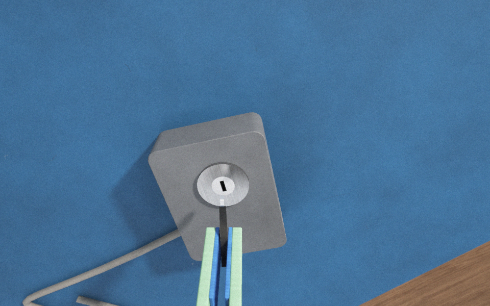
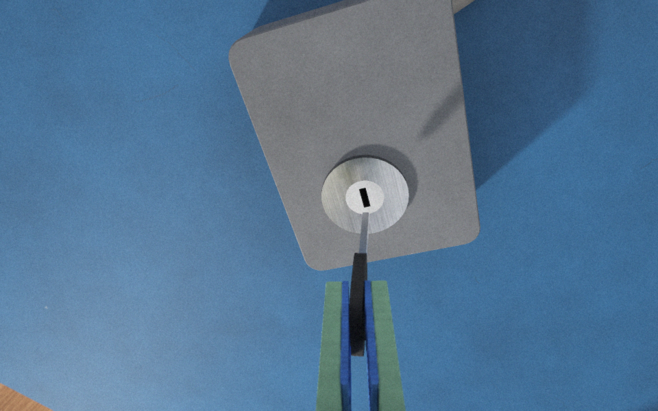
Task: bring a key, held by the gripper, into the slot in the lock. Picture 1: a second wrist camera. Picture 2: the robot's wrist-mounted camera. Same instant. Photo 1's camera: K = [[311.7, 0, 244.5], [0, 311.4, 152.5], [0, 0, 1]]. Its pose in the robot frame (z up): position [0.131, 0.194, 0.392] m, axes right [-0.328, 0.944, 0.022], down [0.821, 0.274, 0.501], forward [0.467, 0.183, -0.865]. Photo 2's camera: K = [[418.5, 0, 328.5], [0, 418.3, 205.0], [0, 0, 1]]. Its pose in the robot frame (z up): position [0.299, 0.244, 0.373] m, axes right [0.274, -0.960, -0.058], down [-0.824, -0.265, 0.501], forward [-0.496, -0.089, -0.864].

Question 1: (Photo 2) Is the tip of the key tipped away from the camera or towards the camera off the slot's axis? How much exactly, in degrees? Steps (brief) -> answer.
If it were straight, the key would be seen about 31° from end-on
It's seen about 41° from end-on
Its back end leans 41 - 31 = 10° away from the camera, so its tip points towards the camera
=> Towards, 10 deg
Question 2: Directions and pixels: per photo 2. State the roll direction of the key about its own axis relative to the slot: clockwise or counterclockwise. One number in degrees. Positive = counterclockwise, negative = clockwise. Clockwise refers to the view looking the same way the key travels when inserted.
-13
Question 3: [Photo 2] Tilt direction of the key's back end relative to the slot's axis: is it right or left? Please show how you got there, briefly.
Tip at (366, 214)
30 mm back along its center line: (360, 288)
If it were straight, that would be at (368, 275)
The difference has a component of 8.6 px left
At about 3.83 px/mm, that's 8.6 / 3.83 = 2.2 mm
Its back end leans asin(2.2 / 30) = 4° that way, so its tip points right
=> Left
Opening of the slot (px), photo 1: (223, 186)
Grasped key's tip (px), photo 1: (221, 196)
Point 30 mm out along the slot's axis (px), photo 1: (220, 222)
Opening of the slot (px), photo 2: (364, 197)
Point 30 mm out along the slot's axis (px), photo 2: (366, 249)
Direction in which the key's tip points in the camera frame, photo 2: [0.12, -0.63, 0.76]
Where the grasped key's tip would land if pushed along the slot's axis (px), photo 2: (365, 198)
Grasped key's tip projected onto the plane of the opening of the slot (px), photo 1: (222, 185)
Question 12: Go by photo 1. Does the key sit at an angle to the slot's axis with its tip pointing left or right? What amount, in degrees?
Left, 3 deg
